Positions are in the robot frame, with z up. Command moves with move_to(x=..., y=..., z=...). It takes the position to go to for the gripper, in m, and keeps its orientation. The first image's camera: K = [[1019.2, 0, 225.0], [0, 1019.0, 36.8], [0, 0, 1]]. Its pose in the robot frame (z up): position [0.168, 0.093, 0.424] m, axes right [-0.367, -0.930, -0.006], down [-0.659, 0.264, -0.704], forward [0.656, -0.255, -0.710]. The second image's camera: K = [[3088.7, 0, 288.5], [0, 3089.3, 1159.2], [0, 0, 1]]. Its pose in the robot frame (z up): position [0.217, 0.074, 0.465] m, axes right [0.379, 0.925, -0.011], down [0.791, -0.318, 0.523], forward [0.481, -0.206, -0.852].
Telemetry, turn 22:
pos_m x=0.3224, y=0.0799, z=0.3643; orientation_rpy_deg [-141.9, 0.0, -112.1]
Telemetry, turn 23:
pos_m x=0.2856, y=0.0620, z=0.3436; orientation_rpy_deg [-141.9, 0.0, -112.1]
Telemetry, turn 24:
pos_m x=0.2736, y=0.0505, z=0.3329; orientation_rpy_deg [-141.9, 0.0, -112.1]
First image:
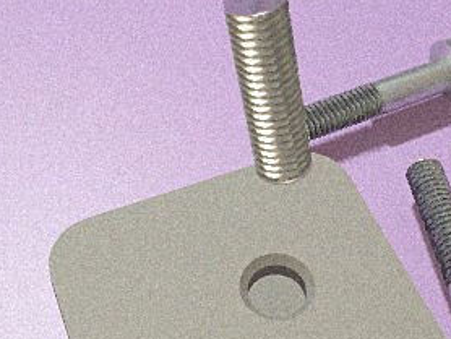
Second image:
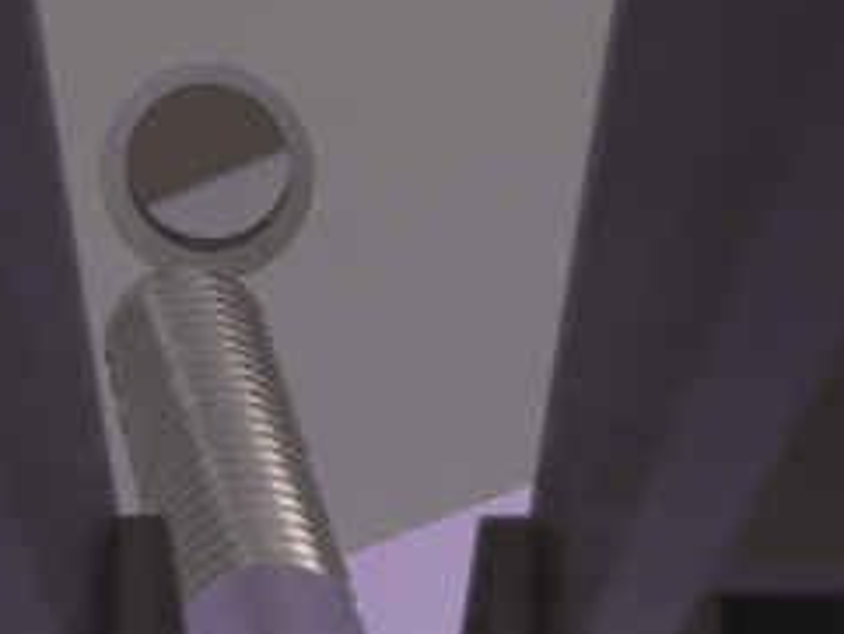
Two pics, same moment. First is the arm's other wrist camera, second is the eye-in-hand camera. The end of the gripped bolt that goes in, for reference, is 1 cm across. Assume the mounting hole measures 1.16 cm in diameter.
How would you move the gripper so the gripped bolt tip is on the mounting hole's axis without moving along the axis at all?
move_to(x=0.2736, y=0.0505, z=0.3329)
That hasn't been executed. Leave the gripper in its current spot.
move_to(x=0.2736, y=0.0505, z=0.3329)
